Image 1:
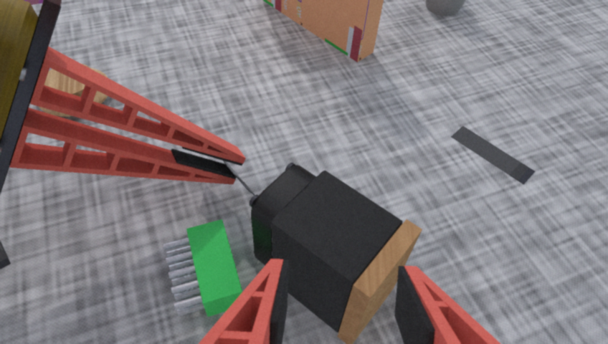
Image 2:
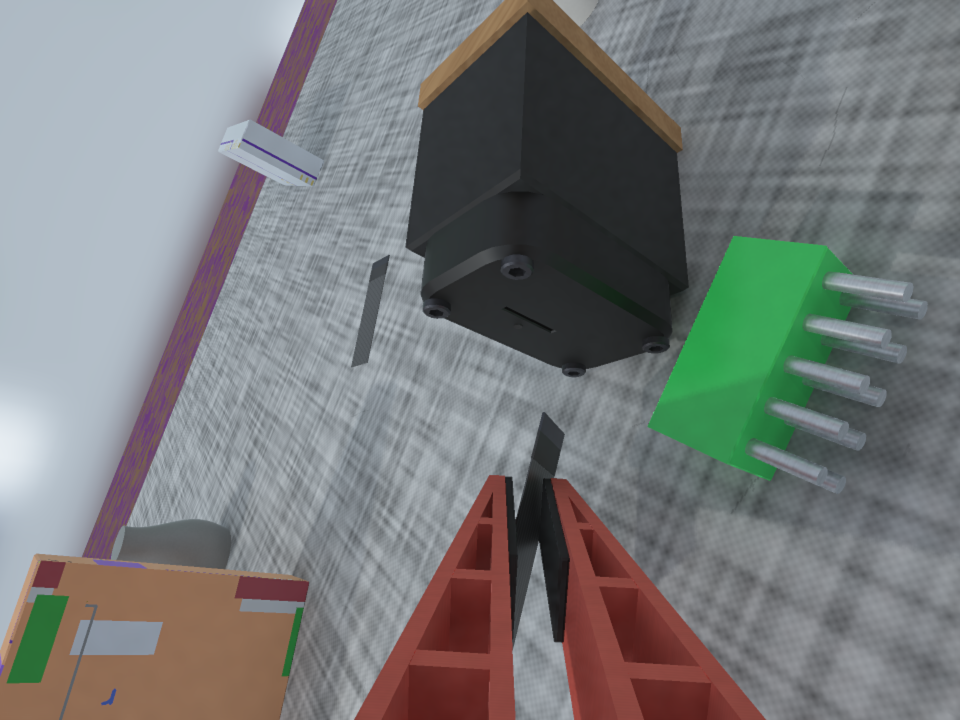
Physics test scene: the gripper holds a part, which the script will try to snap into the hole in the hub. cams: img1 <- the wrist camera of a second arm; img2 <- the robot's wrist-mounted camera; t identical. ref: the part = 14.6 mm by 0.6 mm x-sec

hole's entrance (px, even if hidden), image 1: [277, 204]
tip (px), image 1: [250, 192]
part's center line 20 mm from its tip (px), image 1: [228, 165]
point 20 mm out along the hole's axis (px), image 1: [247, 182]
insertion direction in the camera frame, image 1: [0.77, 0.52, -0.36]
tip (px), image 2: [554, 423]
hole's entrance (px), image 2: [529, 320]
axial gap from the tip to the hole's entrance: 20 mm
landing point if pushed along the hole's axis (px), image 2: [555, 338]
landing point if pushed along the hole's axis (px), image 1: [280, 213]

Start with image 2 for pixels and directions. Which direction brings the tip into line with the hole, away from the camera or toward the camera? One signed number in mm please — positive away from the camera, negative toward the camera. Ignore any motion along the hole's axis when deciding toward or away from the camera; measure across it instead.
-9

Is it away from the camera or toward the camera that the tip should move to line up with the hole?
toward

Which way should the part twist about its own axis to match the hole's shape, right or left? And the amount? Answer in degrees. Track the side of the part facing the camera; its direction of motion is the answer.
left, 24°

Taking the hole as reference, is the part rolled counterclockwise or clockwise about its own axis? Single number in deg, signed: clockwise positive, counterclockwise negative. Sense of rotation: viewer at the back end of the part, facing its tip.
24

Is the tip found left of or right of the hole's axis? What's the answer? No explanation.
right

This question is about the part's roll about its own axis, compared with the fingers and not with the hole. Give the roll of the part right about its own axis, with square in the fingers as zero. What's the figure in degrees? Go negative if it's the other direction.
-24

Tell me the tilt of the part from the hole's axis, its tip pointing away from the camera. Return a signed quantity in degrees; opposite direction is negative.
-2

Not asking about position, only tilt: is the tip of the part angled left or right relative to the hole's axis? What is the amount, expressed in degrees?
right, 13°
